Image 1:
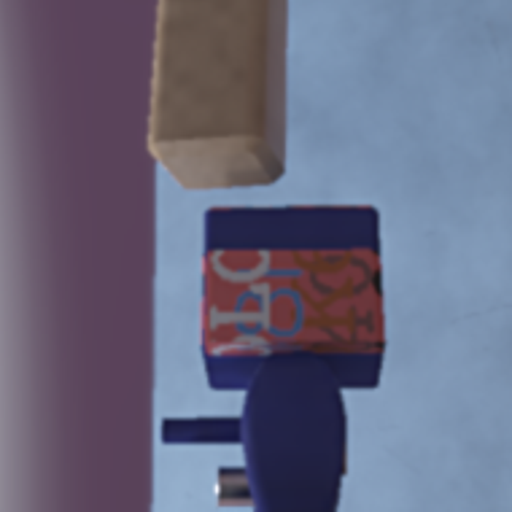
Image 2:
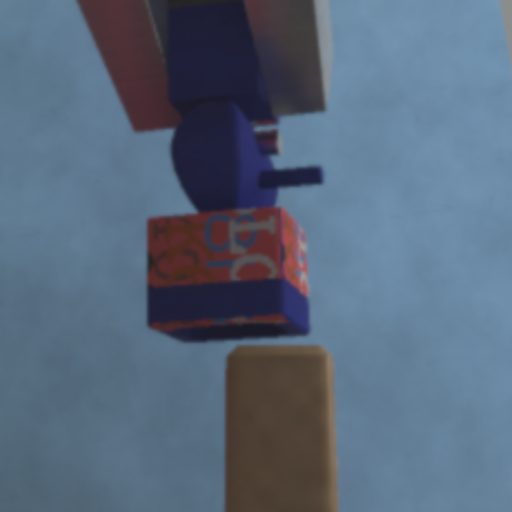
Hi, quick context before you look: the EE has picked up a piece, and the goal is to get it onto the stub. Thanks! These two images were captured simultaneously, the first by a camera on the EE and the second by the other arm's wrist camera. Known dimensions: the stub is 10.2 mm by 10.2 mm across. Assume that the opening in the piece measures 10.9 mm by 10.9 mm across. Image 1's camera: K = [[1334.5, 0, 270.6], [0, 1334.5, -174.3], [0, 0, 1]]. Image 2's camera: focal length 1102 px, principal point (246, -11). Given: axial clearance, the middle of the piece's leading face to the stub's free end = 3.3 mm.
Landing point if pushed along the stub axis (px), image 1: (292, 198)
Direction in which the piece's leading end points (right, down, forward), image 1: [0.00, -0.80, 0.60]
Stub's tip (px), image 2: (278, 351)
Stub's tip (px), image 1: (217, 172)
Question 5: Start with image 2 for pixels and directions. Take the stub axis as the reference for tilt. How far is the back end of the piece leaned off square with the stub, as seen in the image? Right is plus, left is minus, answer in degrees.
-1.8°
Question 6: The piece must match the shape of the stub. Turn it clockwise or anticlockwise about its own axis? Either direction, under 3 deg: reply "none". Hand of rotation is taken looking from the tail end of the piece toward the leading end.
Anticlockwise
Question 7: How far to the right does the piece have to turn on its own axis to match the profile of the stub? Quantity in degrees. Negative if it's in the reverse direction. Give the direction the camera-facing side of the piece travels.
12.9
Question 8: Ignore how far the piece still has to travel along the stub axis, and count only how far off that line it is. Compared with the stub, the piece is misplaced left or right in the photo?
Left
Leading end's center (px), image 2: (231, 331)
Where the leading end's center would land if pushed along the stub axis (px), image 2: (231, 364)
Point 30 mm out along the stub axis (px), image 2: (274, 68)
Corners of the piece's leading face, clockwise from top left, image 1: (203, 204), (379, 203), (372, 262), (212, 264)
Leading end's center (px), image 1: (291, 235)
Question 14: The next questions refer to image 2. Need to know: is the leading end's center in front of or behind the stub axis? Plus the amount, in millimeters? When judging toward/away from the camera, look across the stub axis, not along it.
Behind, 7.8 mm
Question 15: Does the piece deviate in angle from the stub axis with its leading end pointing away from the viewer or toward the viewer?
Away
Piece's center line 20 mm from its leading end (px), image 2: (227, 148)
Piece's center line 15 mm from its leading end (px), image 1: (294, 417)
